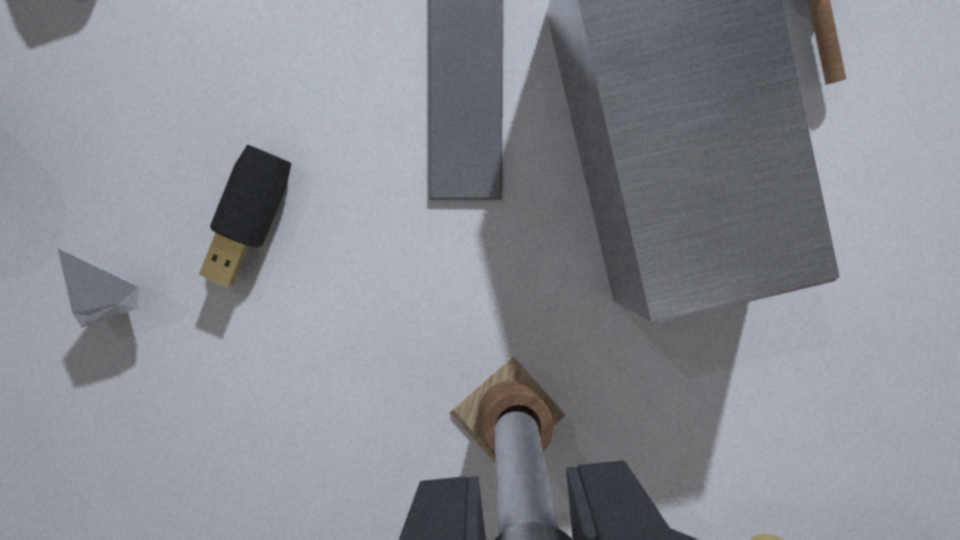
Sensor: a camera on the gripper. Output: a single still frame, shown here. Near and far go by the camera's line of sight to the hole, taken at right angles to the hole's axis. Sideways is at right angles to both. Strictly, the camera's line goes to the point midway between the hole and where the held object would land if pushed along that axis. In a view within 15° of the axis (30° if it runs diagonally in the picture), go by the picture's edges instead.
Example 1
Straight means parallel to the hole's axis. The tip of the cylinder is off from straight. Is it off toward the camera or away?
toward
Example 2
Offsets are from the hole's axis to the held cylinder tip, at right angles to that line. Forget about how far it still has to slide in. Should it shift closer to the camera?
No
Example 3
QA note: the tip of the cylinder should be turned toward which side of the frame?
Left
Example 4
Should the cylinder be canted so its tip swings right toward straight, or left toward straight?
Left
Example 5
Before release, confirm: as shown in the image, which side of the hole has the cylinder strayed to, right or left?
Left
